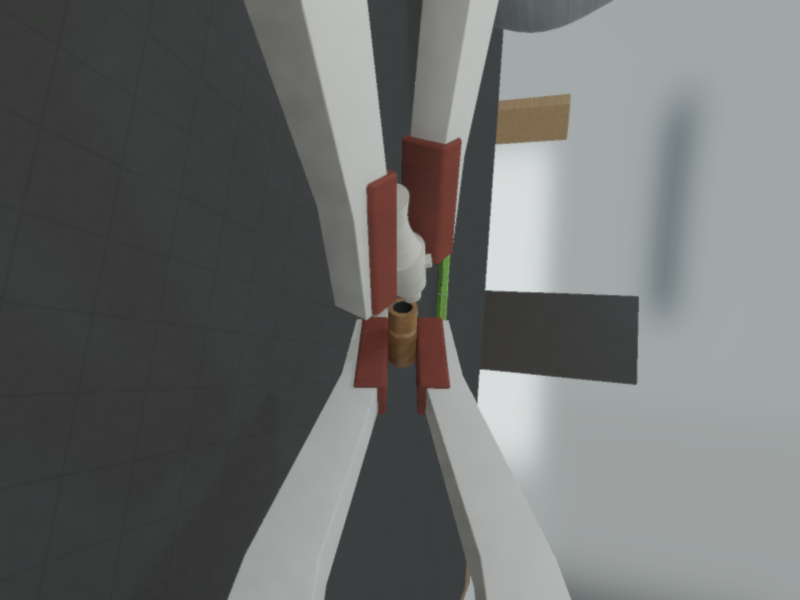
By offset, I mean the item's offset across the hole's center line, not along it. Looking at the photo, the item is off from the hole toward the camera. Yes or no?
Yes
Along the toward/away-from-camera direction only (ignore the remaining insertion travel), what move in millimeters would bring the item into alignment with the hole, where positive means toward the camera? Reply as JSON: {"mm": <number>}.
{"mm": -1.8}
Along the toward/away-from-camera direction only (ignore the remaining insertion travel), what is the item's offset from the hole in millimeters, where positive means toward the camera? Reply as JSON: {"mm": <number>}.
{"mm": 1.8}
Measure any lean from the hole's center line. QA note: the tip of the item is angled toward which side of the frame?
Right
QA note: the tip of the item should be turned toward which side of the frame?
Left
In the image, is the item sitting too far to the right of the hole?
Yes
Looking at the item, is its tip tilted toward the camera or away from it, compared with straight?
away
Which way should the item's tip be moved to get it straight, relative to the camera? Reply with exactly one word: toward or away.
toward
